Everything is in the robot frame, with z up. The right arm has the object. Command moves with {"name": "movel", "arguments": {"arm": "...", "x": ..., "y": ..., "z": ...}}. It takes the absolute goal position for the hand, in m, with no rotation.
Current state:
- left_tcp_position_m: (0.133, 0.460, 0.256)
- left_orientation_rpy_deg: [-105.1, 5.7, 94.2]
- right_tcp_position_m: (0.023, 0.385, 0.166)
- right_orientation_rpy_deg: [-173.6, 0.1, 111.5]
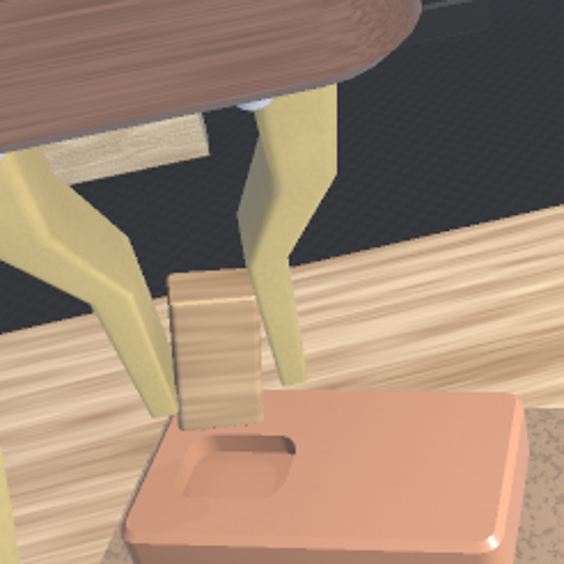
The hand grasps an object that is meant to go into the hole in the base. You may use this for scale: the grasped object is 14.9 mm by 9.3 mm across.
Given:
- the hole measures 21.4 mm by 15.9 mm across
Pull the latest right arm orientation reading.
[-173.6, 0.1, 111.5]

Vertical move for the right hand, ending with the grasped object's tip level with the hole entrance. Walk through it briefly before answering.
Now at (0.023, 0.385, 0.166)
Move by (0.000, 0.000, -0.013)
x: 0.023 + 0.000 = 0.023
y: 0.385 + 0.000 = 0.385
z: 0.166 - 0.013 = 0.153
Answer: {"name": "movel", "arguments": {"arm": "right", "x": 0.023, "y": 0.385, "z": 0.153}}
